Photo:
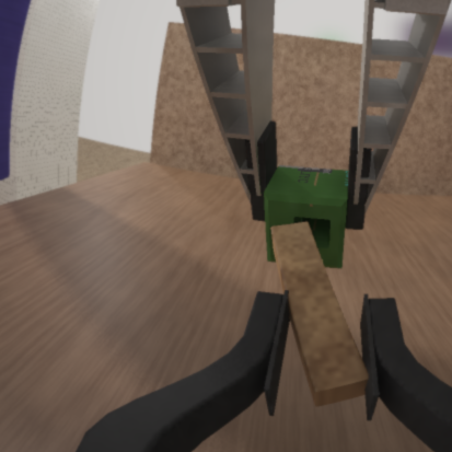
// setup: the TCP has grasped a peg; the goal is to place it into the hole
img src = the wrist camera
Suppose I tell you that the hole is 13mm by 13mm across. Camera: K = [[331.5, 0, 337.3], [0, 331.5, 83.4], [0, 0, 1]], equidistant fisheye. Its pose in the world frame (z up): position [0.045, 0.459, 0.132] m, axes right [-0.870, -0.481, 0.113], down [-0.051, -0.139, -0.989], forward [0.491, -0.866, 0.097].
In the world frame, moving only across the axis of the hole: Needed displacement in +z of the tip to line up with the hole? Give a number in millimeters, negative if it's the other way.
-0.9

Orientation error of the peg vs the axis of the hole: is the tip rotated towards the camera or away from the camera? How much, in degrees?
towards, 4.6 deg

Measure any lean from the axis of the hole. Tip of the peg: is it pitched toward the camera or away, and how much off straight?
Toward, 4.6°

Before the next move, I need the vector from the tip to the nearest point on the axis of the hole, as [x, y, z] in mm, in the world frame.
[-5.8, -3.4, -0.9]
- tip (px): [290, 237]
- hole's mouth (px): [311, 233]
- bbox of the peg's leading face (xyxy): [270, 221, 309, 252]
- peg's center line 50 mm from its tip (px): [331, 366]
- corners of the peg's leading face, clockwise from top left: [270, 226], [308, 221], [309, 247], [273, 252]
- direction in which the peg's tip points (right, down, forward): [-0.29, -0.30, 0.91]
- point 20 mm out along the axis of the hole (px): [304, 267]
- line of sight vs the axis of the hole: 35.0 deg
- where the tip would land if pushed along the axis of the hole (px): [293, 228]
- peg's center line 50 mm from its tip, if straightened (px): [255, 353]
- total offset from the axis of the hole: 6.8 mm
